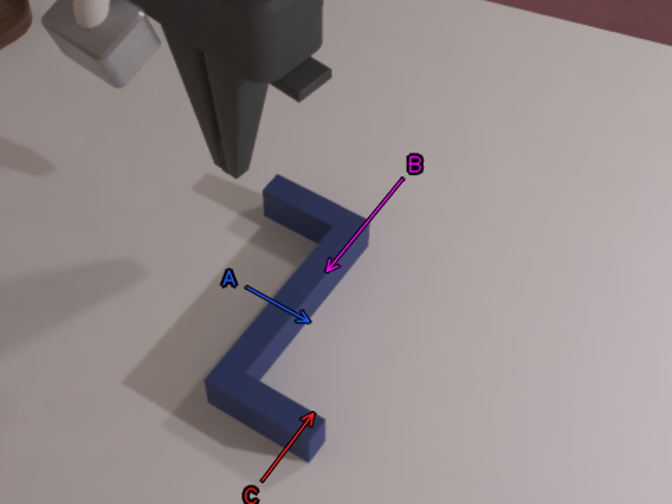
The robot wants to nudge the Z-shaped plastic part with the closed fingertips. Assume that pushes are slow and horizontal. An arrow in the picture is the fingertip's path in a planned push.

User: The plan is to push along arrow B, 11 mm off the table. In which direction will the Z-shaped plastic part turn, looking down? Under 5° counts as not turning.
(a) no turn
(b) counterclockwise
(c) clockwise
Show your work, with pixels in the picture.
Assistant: The push goes from (402, 178) to (327, 271).
In the picture, it goes mostly down.
The center of mass is at (292, 308).
The push's line passes through the center of mass.
Pushing down, through the center of mass, slides it with almost no turn.
Answer: a
